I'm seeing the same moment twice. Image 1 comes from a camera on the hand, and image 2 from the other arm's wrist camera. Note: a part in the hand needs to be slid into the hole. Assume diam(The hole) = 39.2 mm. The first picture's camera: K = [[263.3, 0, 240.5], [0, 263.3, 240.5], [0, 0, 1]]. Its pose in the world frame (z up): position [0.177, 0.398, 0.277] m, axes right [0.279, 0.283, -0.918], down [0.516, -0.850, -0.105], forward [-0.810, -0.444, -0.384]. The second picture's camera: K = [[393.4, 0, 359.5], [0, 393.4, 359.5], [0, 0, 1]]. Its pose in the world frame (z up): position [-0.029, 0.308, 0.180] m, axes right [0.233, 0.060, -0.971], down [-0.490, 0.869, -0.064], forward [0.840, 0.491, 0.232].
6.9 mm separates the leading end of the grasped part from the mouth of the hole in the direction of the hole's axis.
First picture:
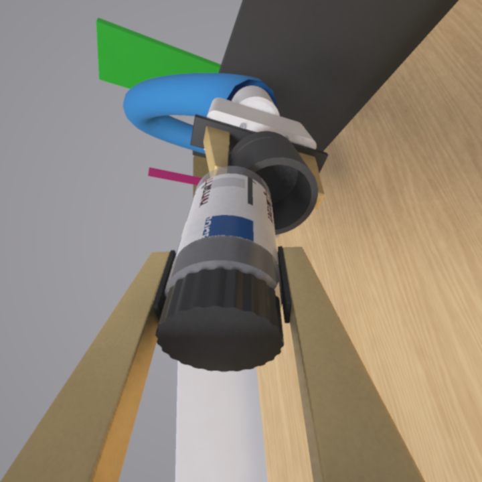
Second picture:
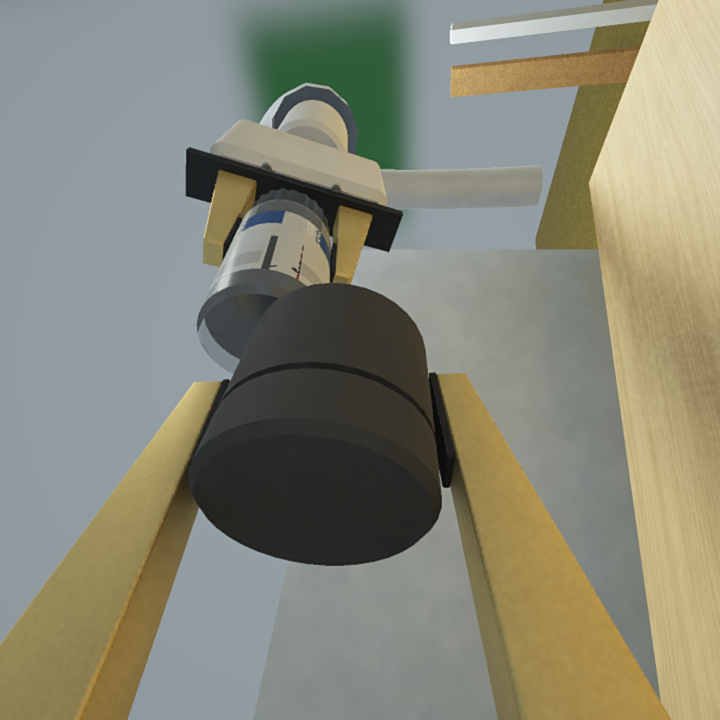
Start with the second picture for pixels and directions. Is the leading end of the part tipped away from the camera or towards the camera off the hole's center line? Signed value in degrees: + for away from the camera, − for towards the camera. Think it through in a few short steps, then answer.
Leading end at [261, 342]
50 mm back along its center line: [282, 258]
If it were straight, that would be at [295, 265]
The difference has a component of 2.9 px towards the camera
At about 2.36 px/mm, that's 2.9 / 2.36 = 1.2 mm
Its rear end leans asin(1.2 / 50) = 1° that way, so its leading end points away from the camera
Answer: +1
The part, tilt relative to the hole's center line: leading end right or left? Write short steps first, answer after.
Leading end at [261, 342]
50 mm back along its center line: [282, 258]
If it were straight, that would be at [295, 265]
The difference has a component of 14.4 px left
At about 2.69 px/mm, that's 14.4 / 2.69 = 5.4 mm
Its rear end leans asin(5.4 / 50) = 6° that way, so its leading end points right
Answer: Right
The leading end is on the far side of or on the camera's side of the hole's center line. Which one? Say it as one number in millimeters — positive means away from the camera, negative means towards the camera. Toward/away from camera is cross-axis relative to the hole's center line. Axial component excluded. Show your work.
Leading end at [261, 342], hole at [338, 360]
Gap along the axis ≈ 6.9 mm
Pushed straight in, it lands at [255, 357]
Its miss has a component of 20.7 px away from the camera
Scale that way ≈ 2.81 px/mm
Offset = 20.7 / 2.81 = 7.4 mm
Answer: +7.4
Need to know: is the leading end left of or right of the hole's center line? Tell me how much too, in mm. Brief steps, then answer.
Leading end at [261, 342], hole at [338, 360]
Gap along the axis ≈ 6.9 mm
Pushed straight in, it lands at [255, 357]
Its miss has a component of 80.9 px left
Scale that way ≈ 3.74 px/mm
Offset = 80.9 / 3.74 = 21.6 mm
Answer: Left, 21.6 mm
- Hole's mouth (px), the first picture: [274, 200]
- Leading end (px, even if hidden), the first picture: [233, 199]
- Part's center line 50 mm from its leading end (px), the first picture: [226, 276]
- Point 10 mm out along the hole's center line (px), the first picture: [278, 210]
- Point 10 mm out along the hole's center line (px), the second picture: [342, 338]
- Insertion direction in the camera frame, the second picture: [-0.06, 0.63, -0.78]
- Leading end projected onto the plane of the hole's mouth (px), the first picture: [232, 192]
